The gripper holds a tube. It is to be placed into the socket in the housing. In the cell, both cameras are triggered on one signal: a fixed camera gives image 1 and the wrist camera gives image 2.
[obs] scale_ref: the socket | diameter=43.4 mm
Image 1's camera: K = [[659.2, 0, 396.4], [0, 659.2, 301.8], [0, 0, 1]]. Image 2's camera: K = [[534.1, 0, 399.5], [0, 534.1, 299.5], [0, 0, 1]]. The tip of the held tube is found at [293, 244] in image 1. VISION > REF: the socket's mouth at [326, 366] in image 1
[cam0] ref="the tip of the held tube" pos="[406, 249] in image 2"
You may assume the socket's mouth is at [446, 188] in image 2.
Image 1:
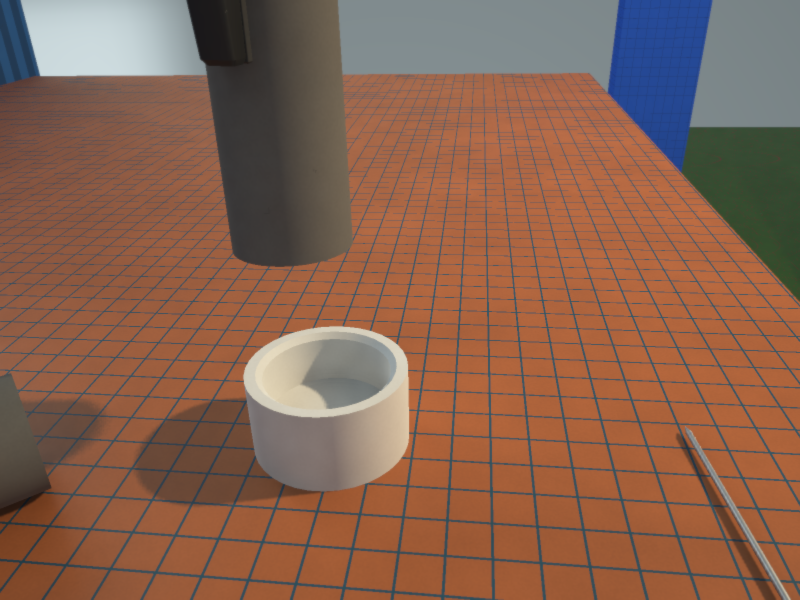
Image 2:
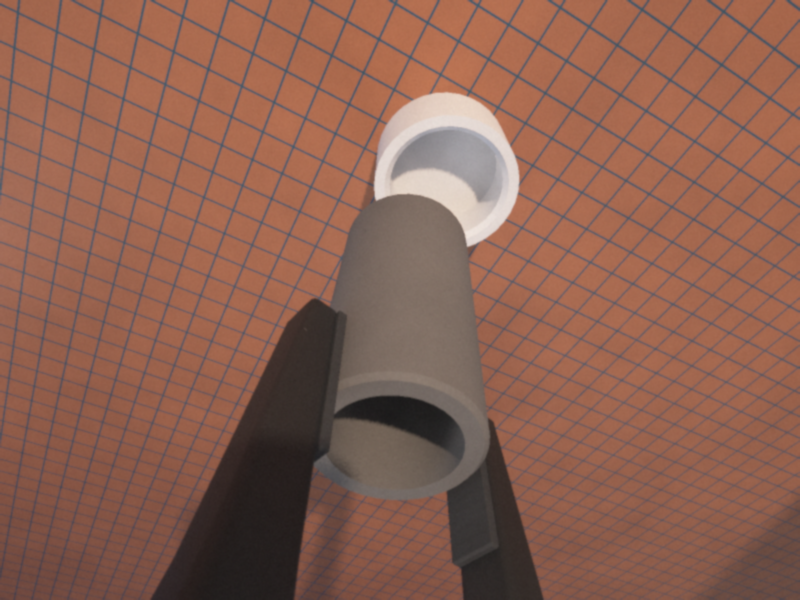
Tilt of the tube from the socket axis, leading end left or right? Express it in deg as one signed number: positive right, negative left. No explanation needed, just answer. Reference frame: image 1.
0.1
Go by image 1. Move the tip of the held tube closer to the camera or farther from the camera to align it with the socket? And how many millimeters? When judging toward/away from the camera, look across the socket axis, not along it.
closer, 14.4 mm
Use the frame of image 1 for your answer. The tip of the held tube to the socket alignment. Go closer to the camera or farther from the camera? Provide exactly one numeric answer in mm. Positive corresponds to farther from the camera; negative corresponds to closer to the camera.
-14.4
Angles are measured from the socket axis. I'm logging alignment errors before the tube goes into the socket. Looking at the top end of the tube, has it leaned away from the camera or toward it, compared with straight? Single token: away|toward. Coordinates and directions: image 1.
away
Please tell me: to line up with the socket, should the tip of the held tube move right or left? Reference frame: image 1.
right
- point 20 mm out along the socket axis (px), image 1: [322, 314]
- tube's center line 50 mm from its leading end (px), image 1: [276, 84]
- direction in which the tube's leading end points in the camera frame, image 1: [0.03, 0.90, 0.43]
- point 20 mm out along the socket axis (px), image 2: [450, 211]
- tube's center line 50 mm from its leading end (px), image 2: [399, 349]
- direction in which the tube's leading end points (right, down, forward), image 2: [0.04, -0.58, 0.82]
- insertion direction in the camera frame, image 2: [0.00, -0.58, 0.81]
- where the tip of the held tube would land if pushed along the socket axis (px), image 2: [405, 197]
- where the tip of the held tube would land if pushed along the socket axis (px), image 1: [303, 347]
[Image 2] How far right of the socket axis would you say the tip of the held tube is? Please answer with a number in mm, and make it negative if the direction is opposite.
-15.9
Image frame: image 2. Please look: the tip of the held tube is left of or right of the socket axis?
left
